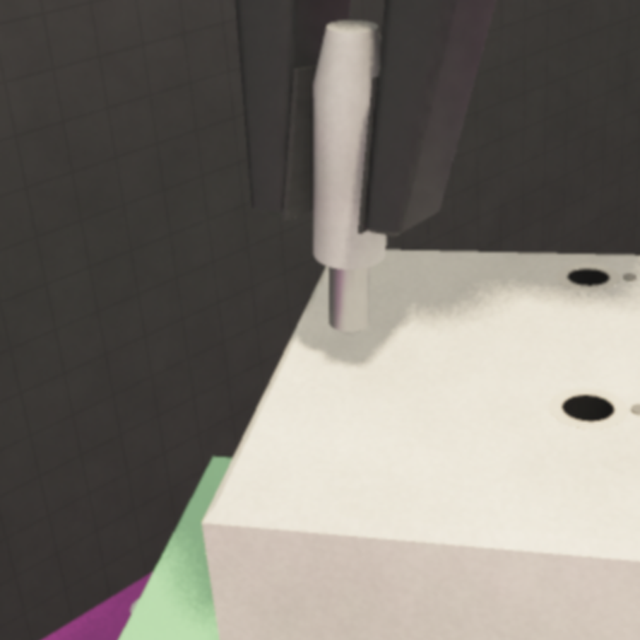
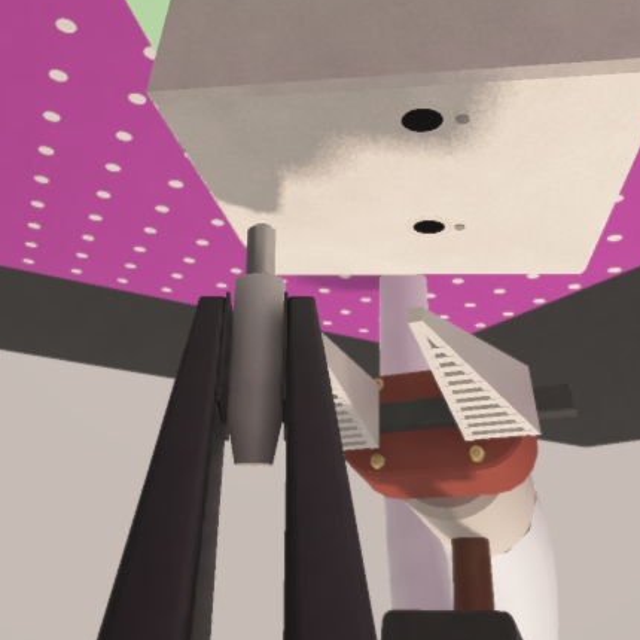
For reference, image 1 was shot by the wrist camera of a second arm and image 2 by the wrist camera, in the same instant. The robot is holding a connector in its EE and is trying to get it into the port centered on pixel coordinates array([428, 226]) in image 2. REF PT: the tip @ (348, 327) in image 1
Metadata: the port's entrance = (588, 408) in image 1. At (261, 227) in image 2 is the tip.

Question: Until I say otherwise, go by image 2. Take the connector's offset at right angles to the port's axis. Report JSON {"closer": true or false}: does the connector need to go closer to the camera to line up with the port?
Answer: {"closer": false}
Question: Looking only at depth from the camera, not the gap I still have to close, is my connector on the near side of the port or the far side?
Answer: It's on the near side.
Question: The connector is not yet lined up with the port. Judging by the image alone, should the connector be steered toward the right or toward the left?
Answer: Toward the right
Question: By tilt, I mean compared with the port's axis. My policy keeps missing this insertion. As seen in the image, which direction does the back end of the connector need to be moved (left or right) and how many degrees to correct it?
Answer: Left, 4 degrees
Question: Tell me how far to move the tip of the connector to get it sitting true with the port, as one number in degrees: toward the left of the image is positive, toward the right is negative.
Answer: -4°
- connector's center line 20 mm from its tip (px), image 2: (258, 332)
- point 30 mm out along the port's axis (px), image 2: (436, 385)
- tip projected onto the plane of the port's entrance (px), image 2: (264, 207)
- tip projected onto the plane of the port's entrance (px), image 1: (350, 355)
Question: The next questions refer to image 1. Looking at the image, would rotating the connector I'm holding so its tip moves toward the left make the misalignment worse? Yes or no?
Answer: Yes
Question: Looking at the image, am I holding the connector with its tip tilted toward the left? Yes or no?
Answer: Yes
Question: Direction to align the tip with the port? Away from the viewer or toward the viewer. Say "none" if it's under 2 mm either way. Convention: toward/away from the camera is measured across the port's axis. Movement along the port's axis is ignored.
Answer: toward
